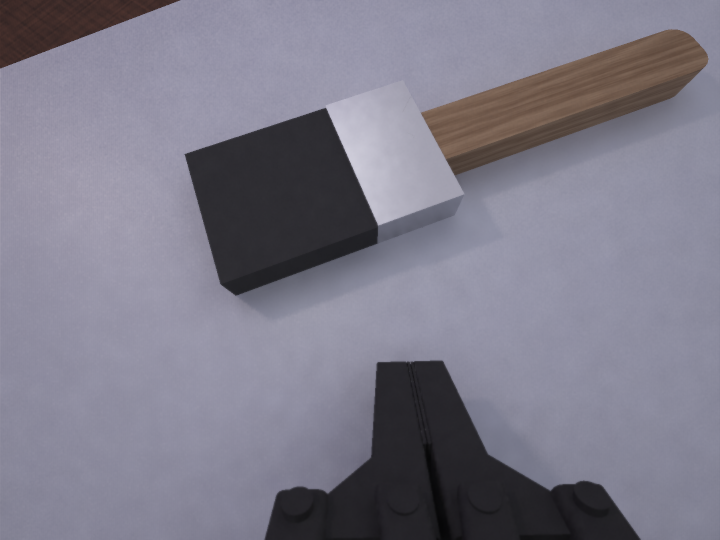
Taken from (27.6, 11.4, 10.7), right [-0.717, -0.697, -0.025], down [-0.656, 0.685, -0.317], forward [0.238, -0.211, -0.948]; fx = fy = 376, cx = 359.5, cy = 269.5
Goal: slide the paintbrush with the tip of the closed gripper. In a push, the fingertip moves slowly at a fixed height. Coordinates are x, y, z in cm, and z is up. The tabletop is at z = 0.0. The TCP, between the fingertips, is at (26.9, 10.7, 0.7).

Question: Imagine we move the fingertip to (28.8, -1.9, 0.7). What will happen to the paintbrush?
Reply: It slides, and turns counterclockwise by about 10° (seen from above).

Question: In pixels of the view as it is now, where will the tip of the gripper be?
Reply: (619, 68)
